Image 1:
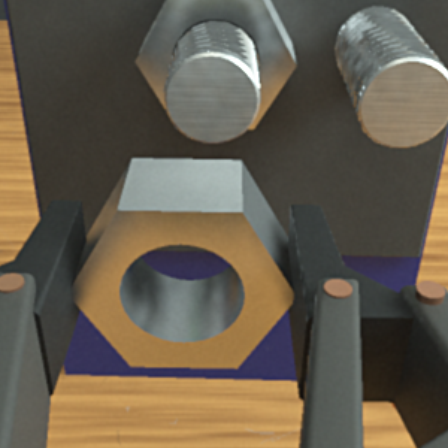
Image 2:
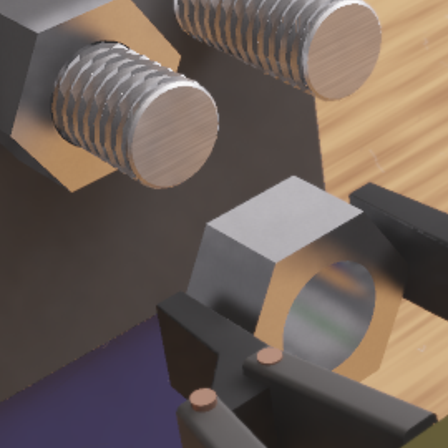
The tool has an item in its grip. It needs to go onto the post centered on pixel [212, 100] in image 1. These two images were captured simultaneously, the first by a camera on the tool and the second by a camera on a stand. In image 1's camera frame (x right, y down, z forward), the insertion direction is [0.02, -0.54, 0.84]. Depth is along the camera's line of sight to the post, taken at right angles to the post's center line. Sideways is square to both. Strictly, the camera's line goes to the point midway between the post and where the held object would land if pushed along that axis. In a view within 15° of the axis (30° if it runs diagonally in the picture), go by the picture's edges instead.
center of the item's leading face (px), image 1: (188, 236)
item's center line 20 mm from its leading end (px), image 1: (182, 294)
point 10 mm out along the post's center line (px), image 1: (210, 117)
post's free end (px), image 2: (175, 136)
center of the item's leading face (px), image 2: (261, 279)
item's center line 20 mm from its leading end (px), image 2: (328, 318)
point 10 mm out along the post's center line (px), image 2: (206, 152)
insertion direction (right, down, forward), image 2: [-0.70, -0.38, 0.60]
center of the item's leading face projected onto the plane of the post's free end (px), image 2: (174, 228)
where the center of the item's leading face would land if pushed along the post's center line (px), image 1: (196, 175)
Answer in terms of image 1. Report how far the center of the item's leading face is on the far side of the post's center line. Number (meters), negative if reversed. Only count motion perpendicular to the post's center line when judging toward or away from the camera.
0.0208
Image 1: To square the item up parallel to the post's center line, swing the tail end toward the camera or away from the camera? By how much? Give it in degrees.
0°
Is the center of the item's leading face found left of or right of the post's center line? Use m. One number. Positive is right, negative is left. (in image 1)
-0.0017
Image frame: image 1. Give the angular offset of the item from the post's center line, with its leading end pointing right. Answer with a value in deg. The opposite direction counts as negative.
-1
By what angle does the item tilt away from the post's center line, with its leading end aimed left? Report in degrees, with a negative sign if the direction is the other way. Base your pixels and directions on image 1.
1
